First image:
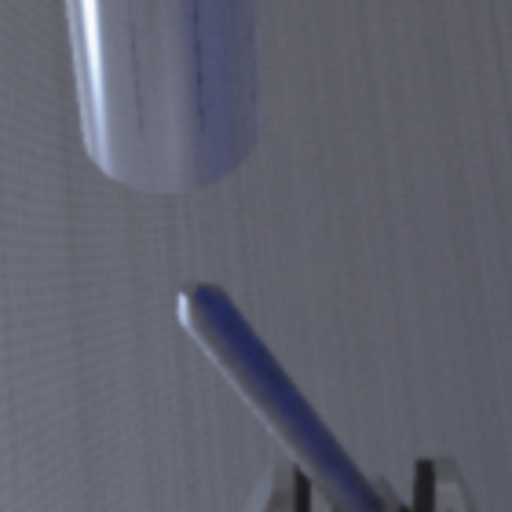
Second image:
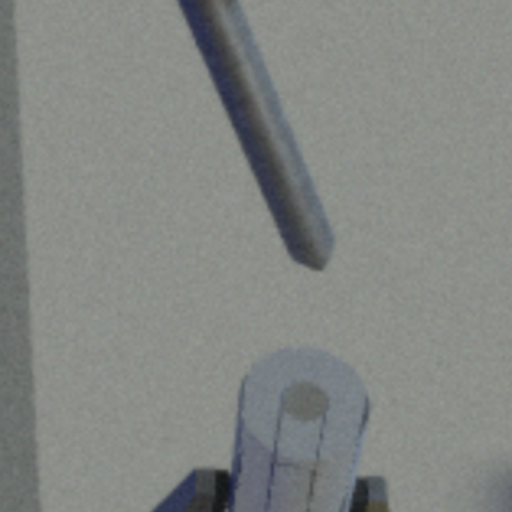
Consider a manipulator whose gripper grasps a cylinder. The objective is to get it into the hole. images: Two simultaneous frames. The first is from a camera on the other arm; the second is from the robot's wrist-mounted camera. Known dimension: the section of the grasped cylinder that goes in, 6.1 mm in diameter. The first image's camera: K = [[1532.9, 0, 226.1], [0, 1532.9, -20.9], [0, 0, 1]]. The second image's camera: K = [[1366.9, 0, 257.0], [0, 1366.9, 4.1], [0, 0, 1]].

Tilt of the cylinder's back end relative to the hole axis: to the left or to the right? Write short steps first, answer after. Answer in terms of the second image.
Tip at [319, 264]
30 mm back along its center line: [244, 87]
If it were straight, that would be at [346, 87]
The difference has a component of 101.1 px to the left
At about 9.03 px/mm, that's 101.1 / 9.03 = 11.2 mm
Its back end leans asin(11.2 / 30) = 22° that way, so its tip points to the right
=> Left
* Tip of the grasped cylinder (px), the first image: [189, 288]
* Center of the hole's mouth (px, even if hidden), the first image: [171, 127]
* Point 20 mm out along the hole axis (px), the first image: [181, 253]
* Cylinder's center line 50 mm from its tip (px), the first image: [340, 482]
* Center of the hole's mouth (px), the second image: [304, 401]
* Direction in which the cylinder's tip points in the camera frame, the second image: [0.30, 0.77, 0.57]
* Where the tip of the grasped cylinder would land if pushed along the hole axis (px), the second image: [300, 394]
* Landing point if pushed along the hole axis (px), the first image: [176, 119]
